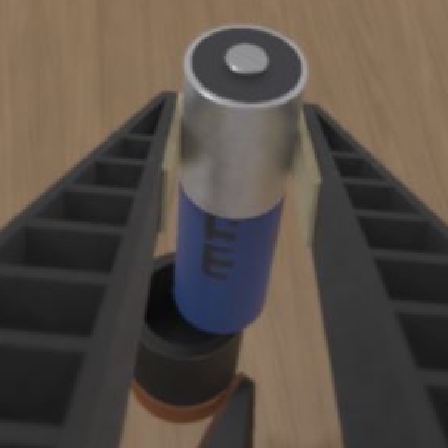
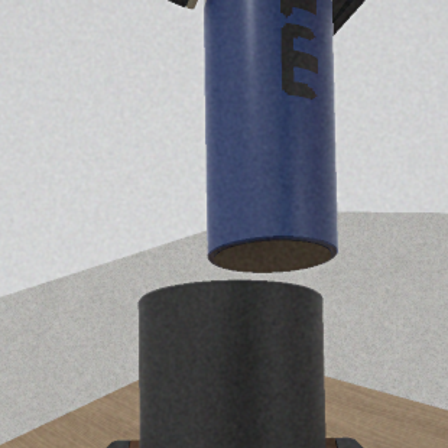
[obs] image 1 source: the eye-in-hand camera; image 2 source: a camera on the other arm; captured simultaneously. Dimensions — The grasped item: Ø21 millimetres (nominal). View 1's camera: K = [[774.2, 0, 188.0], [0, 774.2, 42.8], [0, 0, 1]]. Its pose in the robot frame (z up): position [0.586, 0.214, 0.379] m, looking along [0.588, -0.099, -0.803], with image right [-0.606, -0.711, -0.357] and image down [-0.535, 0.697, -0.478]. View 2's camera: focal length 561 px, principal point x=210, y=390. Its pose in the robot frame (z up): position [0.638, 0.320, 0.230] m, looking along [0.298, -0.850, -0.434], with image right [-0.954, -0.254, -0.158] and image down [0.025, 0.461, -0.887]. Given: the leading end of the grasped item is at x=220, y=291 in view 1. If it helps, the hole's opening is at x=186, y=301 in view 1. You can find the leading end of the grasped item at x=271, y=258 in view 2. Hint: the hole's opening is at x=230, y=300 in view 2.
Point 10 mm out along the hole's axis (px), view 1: x=188, y=277
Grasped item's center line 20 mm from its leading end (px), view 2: x=269, y=137
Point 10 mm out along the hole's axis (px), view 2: x=229, y=237
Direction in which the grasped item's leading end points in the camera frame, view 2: [0.02, 1.00, -0.04]
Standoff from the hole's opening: 7.3 mm
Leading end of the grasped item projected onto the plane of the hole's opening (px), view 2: x=272, y=303
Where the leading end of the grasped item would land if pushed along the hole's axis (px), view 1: x=218, y=308
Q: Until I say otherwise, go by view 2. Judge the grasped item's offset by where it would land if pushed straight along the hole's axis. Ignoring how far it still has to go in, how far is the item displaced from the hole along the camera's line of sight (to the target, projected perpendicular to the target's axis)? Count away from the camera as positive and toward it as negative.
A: +3.4 mm
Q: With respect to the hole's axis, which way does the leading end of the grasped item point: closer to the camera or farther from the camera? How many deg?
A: 0°
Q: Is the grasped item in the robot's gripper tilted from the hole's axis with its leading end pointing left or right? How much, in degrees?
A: 0°
